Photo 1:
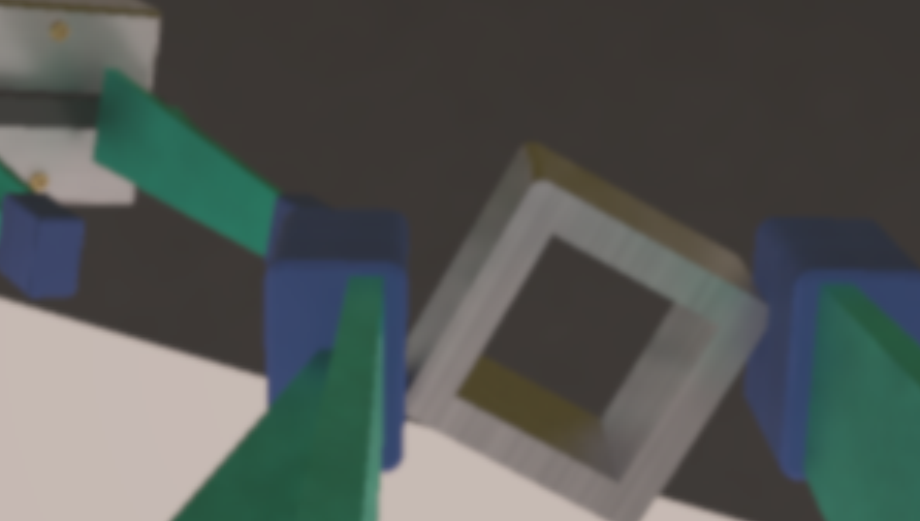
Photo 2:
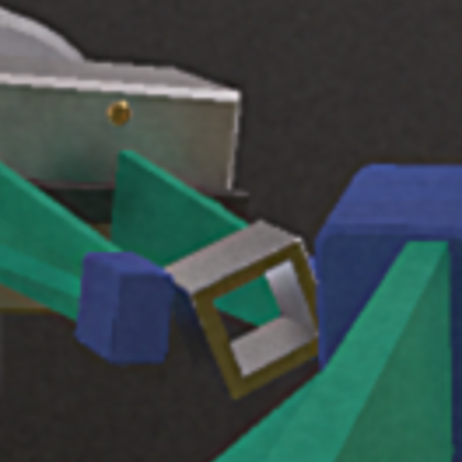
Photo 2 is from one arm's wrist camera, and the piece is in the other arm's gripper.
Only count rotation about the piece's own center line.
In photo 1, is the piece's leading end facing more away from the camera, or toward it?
away
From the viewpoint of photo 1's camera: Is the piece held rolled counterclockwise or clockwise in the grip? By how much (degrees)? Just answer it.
28.4° clockwise
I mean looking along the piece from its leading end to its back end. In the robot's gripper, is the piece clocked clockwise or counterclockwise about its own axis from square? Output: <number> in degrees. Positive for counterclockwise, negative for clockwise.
28.4
